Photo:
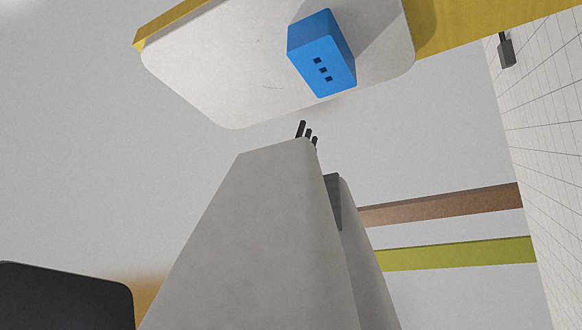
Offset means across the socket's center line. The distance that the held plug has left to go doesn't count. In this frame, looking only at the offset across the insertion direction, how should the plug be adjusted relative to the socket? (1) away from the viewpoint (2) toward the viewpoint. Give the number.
2
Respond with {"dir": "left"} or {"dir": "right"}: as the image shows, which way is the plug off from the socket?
{"dir": "left"}
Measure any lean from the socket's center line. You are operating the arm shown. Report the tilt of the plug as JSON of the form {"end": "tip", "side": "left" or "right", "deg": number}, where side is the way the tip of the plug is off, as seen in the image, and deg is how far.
{"end": "tip", "side": "right", "deg": 15}
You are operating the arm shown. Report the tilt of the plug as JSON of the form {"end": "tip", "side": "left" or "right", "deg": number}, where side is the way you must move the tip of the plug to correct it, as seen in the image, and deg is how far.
{"end": "tip", "side": "left", "deg": 15}
